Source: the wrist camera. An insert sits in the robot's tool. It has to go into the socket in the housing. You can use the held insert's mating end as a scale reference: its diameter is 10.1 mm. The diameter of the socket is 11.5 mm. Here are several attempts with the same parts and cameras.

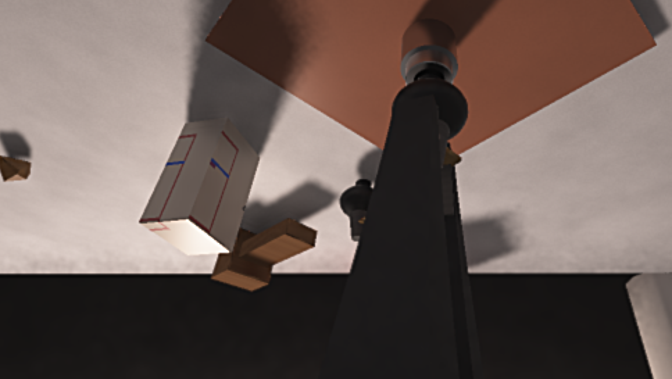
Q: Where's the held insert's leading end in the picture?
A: (429, 84)
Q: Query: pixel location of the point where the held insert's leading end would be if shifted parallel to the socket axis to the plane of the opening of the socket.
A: (429, 81)

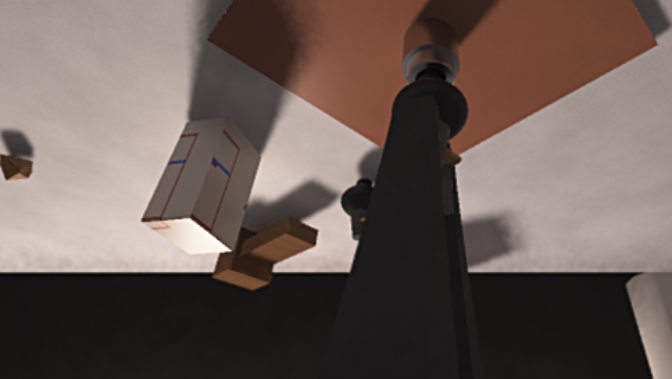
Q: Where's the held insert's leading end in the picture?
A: (429, 84)
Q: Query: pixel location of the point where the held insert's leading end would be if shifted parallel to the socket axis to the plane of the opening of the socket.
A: (429, 80)
